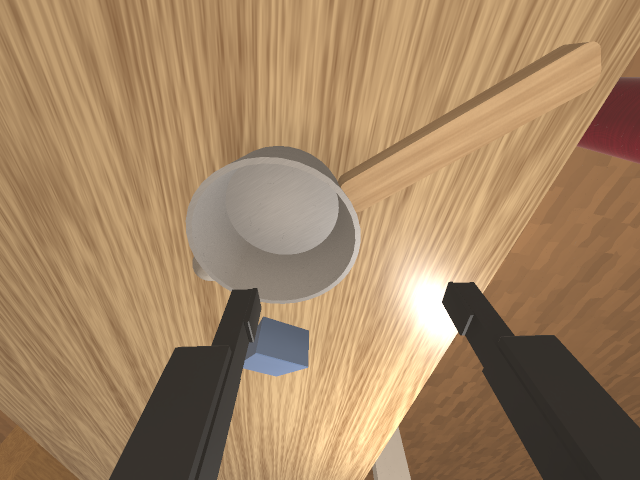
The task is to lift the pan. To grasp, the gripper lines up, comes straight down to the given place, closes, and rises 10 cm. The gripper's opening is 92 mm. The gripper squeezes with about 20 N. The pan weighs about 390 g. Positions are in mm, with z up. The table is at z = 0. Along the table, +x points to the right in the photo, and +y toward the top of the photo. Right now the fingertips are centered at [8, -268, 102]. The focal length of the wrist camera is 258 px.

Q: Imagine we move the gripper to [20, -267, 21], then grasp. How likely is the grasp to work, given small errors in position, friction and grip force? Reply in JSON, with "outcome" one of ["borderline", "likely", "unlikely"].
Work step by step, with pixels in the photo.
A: Open fingertips: [294, 218] and [415, 215]
Their height above the table: 21 mm
Way in: clear.
The fingers overlap it by 32 mm from their tips.
Width at the pads: 6 mm
Once gripped, the pads press on it about 5° from head-on.
Weight: about 390 g
Center of mass: [293, 212], 42 mm horizontally from the middle of where it's gripped
The pads can hold that.
Answer: {"outcome": "likely"}

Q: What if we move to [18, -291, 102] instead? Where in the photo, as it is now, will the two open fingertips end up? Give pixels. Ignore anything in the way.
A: [283, 327] and [451, 321]

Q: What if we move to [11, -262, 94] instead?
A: [266, 279] and [447, 273]

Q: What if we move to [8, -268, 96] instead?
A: [261, 289] and [439, 283]

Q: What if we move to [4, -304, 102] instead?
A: [262, 342] and [422, 337]

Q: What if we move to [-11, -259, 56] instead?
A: [241, 234] and [388, 229]

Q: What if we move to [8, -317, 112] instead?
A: [267, 372] and [429, 367]

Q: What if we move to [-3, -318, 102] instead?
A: [253, 357] and [406, 352]

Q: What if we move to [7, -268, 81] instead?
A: [265, 270] and [428, 265]
